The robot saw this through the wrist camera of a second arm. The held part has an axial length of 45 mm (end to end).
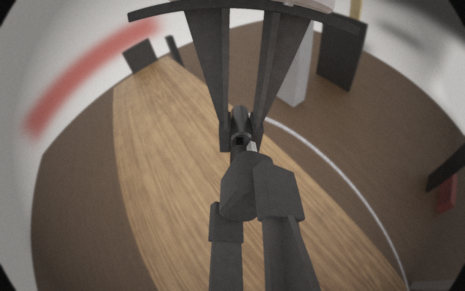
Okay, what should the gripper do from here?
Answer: Swing the held part's back end 3 degrees away from the viewer, pivoting on its tip. Roll it 22 degrees anticlockwise, as seen from its back end. Move the held part 3.7 mm to the left and 0.8 mm toward the viewer. Then push it straight in.
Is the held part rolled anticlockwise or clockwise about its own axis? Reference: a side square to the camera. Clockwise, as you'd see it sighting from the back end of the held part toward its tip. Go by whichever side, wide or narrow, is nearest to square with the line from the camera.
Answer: clockwise
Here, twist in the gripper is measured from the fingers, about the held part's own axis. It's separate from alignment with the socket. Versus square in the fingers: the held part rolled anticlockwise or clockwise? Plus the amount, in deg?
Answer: 7 degrees anticlockwise
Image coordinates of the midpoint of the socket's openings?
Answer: (238, 152)
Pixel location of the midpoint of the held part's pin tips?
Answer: (243, 154)
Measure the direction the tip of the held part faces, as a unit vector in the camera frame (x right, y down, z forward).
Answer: [-0.01, -0.64, 0.77]
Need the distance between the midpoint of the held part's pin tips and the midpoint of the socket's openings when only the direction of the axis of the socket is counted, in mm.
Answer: 1.9
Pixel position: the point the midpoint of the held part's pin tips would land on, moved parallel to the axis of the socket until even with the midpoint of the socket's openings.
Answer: (243, 153)
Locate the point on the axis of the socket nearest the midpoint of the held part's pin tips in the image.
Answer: (239, 154)
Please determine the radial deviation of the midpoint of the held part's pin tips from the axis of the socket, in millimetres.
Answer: 3.8
